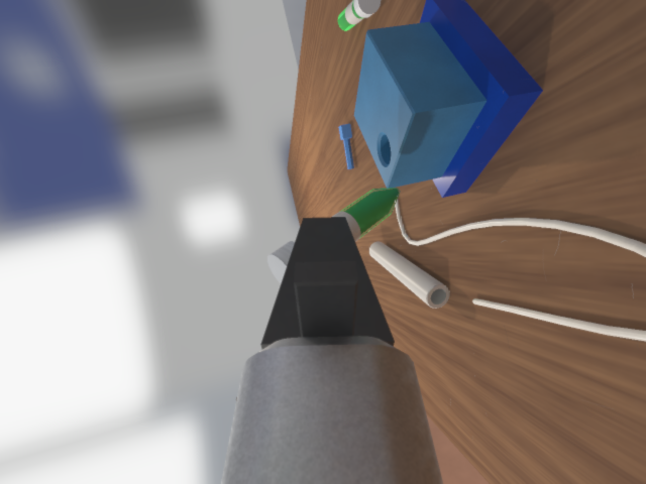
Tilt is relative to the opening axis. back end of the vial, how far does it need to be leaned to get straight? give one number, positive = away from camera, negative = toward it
+25°
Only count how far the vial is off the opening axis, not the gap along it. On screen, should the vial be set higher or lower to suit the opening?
higher
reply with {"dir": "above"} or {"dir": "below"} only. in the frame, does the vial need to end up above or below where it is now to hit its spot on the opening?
{"dir": "above"}
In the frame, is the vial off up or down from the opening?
down
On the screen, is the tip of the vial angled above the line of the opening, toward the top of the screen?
Yes
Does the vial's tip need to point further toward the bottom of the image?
Yes
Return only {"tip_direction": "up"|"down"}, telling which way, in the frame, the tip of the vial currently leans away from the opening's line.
{"tip_direction": "up"}
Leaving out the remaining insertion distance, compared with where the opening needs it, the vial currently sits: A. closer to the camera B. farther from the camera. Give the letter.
A
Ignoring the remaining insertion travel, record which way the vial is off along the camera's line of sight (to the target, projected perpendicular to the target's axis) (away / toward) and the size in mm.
Toward, 16.3 mm
